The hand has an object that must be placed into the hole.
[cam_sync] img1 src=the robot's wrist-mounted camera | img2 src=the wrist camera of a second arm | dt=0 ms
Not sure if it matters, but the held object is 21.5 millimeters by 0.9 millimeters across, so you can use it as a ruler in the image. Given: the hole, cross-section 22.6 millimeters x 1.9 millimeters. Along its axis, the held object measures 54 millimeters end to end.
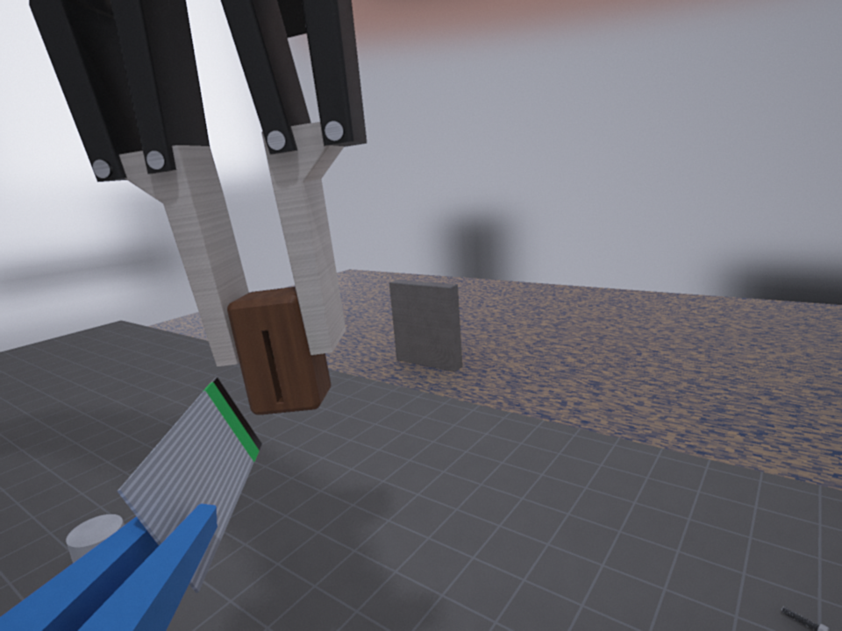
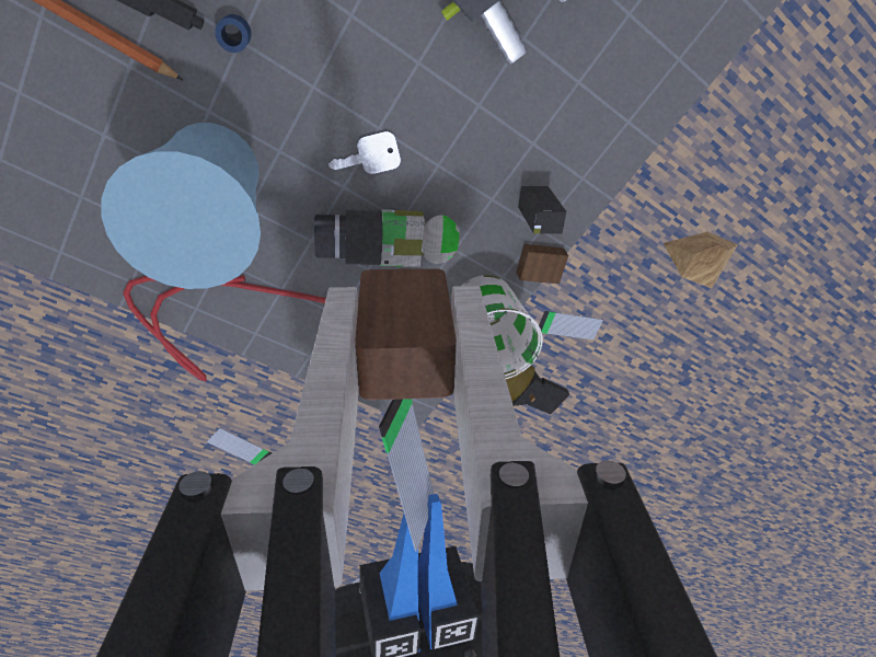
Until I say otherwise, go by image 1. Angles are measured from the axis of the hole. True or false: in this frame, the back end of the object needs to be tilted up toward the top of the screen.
False

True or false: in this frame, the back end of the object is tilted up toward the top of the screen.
True

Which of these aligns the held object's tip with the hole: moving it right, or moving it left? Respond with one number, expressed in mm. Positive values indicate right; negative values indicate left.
2

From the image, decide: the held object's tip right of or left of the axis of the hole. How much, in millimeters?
Left, 2 mm

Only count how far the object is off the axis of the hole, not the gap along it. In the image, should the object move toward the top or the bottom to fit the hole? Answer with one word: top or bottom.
top

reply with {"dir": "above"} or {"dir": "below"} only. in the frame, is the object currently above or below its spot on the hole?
{"dir": "below"}

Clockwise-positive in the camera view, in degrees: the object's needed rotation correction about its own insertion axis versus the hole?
20°

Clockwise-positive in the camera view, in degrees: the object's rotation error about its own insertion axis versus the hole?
-20°

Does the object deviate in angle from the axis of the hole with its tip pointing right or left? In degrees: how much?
Left, 10°

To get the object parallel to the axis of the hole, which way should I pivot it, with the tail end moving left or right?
Left

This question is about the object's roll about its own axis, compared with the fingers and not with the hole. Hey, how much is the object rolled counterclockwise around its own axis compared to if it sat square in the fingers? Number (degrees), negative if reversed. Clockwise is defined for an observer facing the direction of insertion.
32
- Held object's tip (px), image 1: [238, 411]
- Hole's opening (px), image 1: [272, 367]
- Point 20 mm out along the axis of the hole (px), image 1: [246, 394]
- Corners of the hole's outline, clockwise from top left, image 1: [261, 331], [267, 330], [283, 402], [276, 403]
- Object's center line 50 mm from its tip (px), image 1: [168, 527]
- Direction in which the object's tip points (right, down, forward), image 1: [-0.12, -0.21, 0.97]
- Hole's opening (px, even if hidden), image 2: [402, 351]
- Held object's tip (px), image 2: [393, 400]
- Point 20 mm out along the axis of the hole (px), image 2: [403, 409]
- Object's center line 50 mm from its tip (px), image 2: [423, 515]
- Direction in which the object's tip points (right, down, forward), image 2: [-0.16, -0.83, -0.54]
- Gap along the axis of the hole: 20 mm
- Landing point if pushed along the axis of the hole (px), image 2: [391, 342]
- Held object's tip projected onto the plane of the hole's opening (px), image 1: [265, 382]
